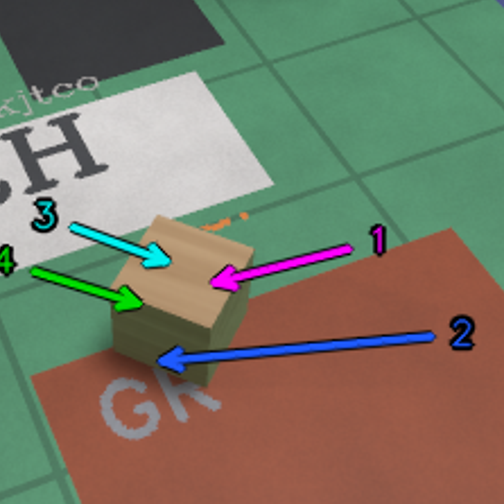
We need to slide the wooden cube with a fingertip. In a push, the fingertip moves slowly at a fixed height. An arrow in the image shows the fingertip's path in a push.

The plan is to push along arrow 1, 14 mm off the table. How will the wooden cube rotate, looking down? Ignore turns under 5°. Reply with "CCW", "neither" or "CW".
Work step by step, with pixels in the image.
The push goes from (348, 248) to (215, 282).
In the image, it goes mostly left.
The center of mass is at (181, 301). Projected to the push's height, it's at (182, 292).
The push's line passes through the center of mass.
Pushing left, through the center of mass, slides it with almost no turn.
Answer: neither
